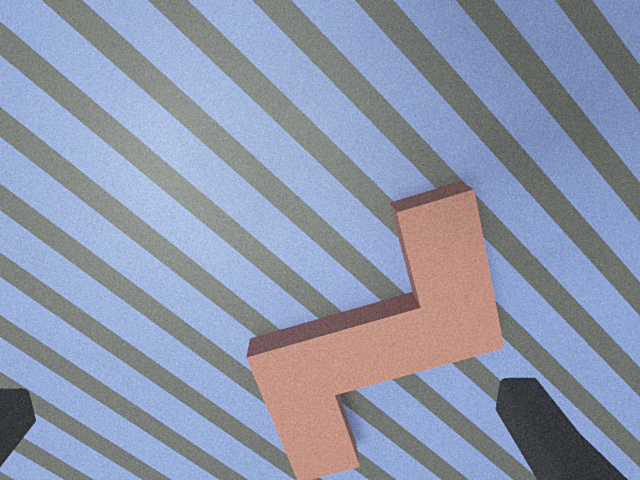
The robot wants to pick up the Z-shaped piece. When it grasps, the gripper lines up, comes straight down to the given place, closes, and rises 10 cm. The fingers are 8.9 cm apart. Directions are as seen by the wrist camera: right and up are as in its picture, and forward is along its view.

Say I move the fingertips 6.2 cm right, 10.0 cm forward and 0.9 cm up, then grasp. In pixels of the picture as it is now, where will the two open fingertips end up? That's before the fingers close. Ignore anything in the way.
[339, 294] and [551, 291]

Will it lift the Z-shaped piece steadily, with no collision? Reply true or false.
true

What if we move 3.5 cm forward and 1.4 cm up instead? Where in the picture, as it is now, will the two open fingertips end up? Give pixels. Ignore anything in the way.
[116, 305] and [447, 300]
